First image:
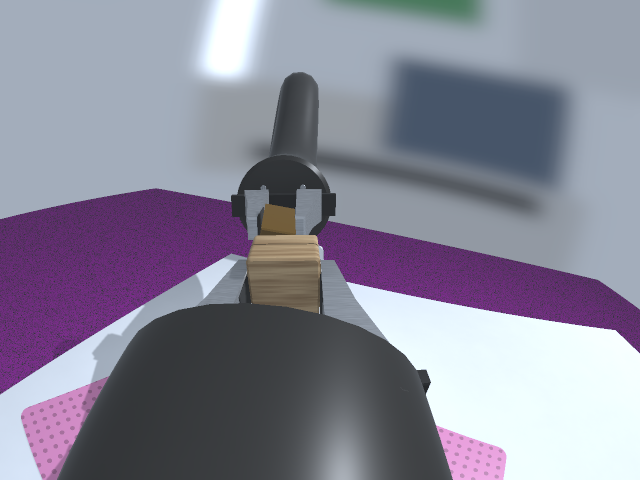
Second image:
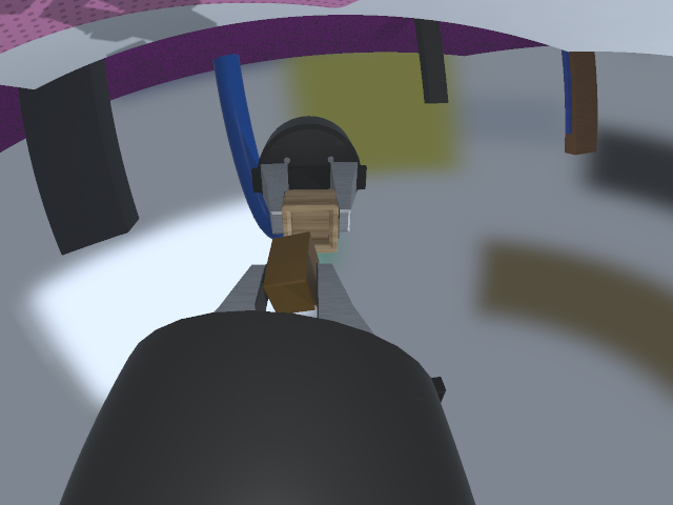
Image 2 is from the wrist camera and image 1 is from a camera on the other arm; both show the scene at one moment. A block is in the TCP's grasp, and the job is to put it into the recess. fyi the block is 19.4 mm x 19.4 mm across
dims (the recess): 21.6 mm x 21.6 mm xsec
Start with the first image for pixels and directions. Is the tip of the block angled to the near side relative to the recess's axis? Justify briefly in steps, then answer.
Tip at (275, 246)
30 mm back along its center line: (277, 222)
If it were straight, that would be at (279, 225)
The difference has a component of 3.4 px to the near side
At about 1.42 px/mm, that's 3.4 / 1.42 = 2.4 mm
Its tail end leans asin(2.4 / 30) = 5° that way, so its tip points to the far side
Answer: no
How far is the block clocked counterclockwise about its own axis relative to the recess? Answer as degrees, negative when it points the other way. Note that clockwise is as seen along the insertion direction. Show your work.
Across its tip, its midline runs from (259, 243) to (291, 248)
Matched to the recess, that would run from (259, 246) to (291, 245)
So it's rolled about 13° counterclockwise
Answer: +13
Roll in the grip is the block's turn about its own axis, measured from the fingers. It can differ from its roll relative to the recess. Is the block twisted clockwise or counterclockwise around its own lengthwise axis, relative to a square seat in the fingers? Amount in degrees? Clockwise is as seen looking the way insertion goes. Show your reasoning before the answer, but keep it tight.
Across its tip, its midline runs from (259, 243) to (291, 248)
Square in the fingers, that would run from (259, 246) to (291, 245)
So it's rolled about 13° counterclockwise
Answer: 13° counterclockwise
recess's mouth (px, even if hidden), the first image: (286, 263)
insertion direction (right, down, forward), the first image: [0.06, 0.41, -0.91]
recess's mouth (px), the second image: (310, 230)
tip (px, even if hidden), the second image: (296, 249)
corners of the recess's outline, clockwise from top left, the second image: (290, 213), (329, 213), (329, 246), (292, 246)
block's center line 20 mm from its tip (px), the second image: (293, 275)
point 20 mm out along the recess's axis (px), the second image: (309, 250)
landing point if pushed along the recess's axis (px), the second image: (298, 231)
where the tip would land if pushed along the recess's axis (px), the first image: (272, 262)
